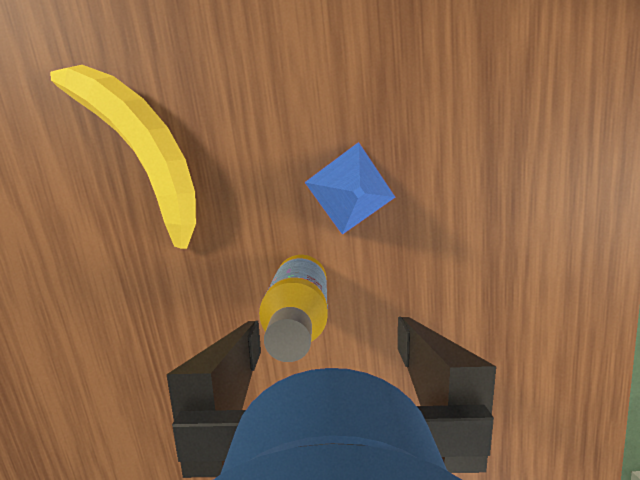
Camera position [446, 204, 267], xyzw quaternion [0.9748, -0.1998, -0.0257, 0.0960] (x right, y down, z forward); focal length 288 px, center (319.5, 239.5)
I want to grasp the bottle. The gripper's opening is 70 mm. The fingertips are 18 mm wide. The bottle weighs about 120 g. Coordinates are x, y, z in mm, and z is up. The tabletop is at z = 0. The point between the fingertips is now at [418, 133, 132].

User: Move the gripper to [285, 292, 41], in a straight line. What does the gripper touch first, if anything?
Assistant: Nothing
